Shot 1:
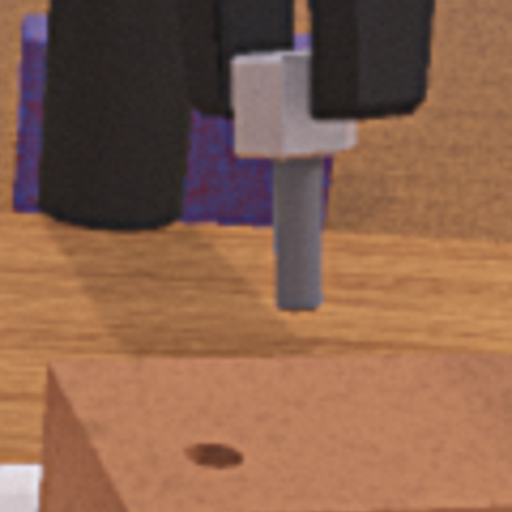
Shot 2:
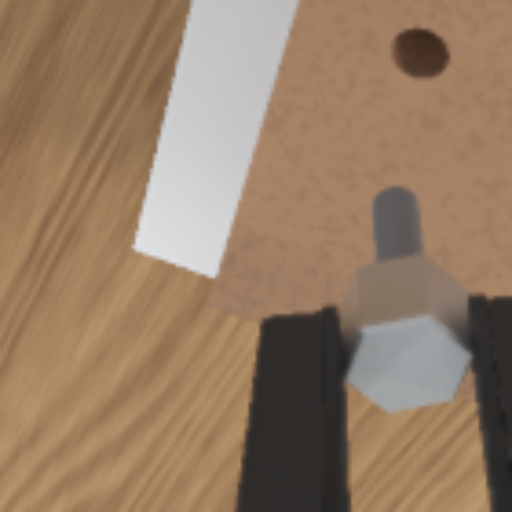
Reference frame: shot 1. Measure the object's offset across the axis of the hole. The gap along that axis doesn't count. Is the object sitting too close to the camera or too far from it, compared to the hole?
Too far
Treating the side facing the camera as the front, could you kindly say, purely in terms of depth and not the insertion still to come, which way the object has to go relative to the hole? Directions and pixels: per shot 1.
Toward the front
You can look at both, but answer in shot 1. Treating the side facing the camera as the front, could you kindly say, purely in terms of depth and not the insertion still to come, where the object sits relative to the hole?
Behind it
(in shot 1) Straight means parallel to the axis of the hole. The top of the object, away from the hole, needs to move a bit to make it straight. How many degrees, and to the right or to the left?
9° to the right
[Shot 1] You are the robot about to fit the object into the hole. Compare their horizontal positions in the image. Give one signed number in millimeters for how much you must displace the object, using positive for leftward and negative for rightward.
+8.1 mm
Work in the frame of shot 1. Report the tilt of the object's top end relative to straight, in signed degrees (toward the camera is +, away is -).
-11°
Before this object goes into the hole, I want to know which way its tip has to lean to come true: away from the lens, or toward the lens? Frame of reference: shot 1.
Away from the lens
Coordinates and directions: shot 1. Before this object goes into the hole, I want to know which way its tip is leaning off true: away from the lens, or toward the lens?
Toward the lens
